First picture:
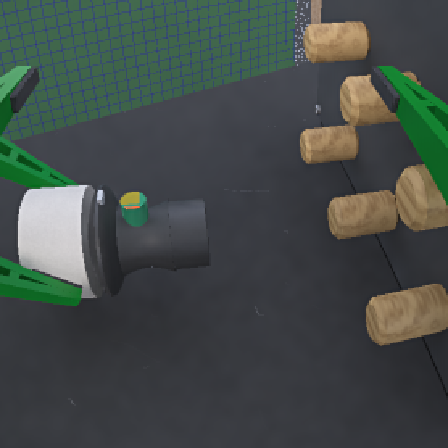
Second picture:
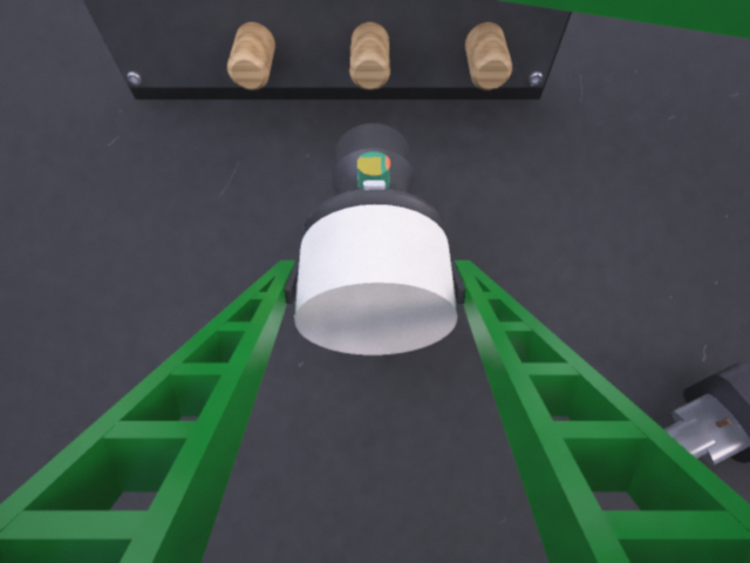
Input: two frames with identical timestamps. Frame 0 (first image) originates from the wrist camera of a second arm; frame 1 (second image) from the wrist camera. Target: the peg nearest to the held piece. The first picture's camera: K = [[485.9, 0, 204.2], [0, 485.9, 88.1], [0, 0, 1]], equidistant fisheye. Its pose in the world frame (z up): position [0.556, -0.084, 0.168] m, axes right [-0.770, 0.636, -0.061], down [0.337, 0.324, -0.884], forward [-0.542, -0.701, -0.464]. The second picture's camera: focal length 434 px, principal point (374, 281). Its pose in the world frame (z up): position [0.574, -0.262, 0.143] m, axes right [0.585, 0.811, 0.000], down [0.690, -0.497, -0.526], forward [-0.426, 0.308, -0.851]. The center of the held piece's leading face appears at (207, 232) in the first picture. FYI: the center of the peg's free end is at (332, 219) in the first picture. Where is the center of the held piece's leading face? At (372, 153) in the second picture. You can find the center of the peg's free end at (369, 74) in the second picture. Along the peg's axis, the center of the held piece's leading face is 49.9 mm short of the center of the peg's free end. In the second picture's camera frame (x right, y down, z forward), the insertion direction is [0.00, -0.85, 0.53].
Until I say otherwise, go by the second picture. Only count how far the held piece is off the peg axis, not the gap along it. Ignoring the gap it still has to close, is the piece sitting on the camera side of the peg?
Yes
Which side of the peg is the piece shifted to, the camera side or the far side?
The camera side, 2.1 mm.
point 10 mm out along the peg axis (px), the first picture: (308, 222)
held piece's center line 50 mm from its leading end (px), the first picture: (78, 242)
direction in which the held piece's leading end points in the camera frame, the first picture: [0.99, -0.09, 0.04]
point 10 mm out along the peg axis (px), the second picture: (369, 89)
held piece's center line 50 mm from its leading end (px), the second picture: (375, 271)
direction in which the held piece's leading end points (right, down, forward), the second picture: [-0.02, -0.85, 0.52]
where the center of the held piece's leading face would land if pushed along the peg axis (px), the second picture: (372, 70)
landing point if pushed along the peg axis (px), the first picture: (333, 217)
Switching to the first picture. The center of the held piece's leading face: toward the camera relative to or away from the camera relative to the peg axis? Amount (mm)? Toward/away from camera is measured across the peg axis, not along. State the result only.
toward, 2.4 mm
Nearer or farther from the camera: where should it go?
farther
